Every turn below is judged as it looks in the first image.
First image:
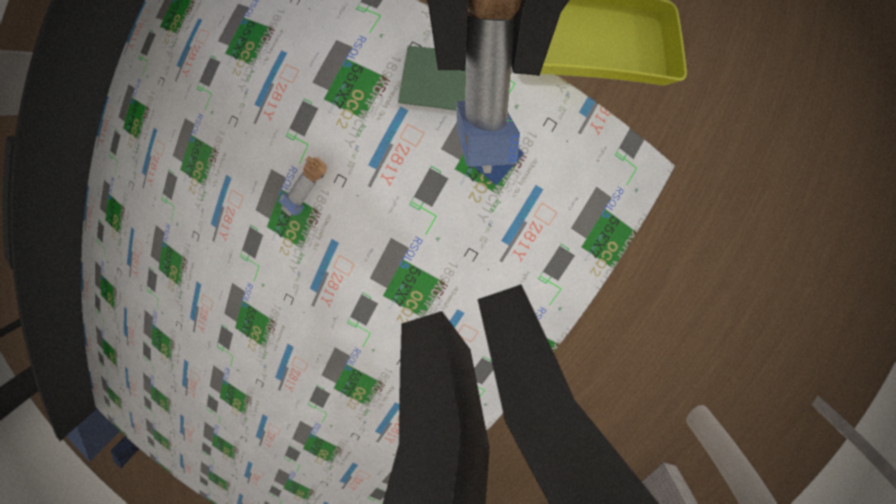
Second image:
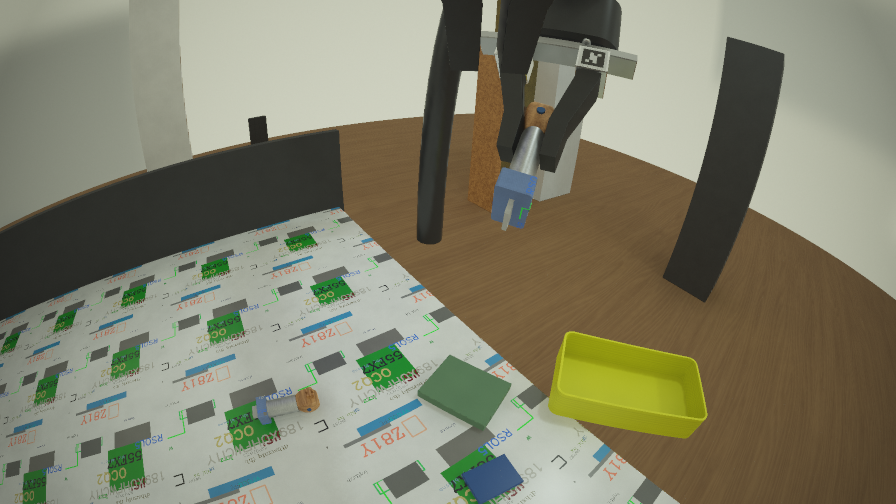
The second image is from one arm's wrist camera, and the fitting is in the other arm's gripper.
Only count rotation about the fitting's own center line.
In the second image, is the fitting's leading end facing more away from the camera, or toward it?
toward
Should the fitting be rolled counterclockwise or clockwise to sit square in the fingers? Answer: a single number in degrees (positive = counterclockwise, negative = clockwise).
-8
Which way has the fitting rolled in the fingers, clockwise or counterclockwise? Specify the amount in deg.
counterclockwise, 8°
